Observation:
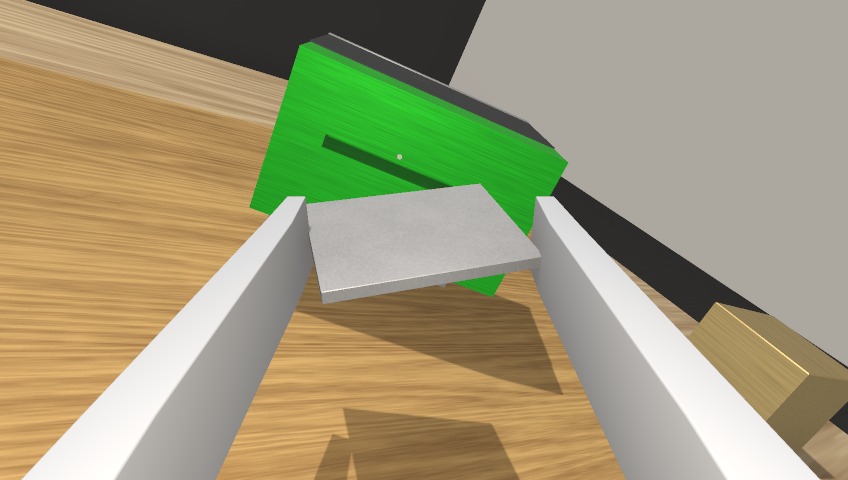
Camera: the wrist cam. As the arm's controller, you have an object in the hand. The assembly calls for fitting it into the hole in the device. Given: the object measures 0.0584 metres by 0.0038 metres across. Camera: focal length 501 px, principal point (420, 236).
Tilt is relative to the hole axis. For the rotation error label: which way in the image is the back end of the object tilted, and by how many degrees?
Right, 16°
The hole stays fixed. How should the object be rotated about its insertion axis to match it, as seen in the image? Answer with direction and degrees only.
clockwise 23 degrees
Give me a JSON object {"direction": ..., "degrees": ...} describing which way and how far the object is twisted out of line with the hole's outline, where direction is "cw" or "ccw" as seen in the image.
{"direction": "ccw", "degrees": 23}
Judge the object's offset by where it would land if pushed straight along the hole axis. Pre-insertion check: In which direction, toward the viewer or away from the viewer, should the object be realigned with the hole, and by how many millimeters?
Away from the viewer, 3.3 mm
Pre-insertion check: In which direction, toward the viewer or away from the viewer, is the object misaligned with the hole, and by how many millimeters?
Toward the viewer, 3.3 mm
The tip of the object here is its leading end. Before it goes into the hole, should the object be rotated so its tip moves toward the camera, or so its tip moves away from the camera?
It should be rotated so its tip moves away from the camera.
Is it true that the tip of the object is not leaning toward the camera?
No
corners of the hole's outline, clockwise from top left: (325, 133), (464, 190), (458, 202), (321, 146)
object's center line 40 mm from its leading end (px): (433, 269)
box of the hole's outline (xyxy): [321, 133, 464, 202]
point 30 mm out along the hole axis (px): (392, 193)
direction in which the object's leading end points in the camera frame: [-0.29, -0.52, 0.81]
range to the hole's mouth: 20.5 cm
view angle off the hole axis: 17°
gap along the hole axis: 43.3 mm
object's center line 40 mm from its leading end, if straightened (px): (391, 253)
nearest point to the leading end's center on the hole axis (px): (391, 207)
